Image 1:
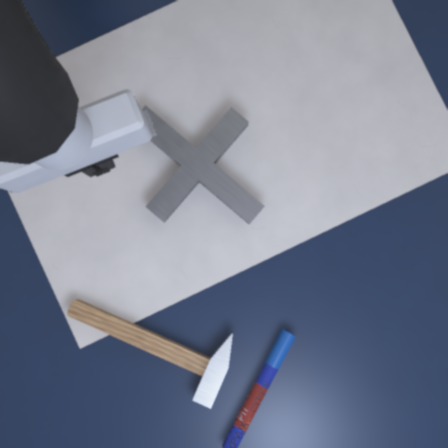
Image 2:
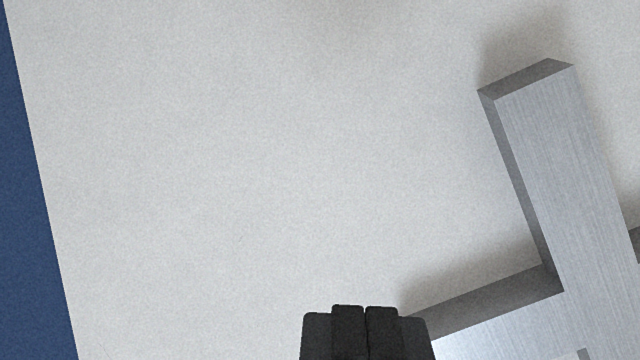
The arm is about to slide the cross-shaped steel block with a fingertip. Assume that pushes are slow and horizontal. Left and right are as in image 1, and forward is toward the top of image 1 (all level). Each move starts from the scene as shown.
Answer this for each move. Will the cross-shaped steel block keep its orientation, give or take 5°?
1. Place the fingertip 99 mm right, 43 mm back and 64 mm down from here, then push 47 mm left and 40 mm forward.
No
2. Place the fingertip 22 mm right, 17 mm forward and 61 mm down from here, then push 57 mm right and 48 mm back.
No
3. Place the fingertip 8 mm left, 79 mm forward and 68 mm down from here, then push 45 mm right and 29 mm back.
Yes
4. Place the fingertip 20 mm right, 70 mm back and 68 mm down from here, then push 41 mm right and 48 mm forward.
Yes
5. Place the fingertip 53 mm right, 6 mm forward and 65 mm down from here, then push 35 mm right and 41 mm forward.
No
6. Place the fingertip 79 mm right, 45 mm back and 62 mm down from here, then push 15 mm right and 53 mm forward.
Yes
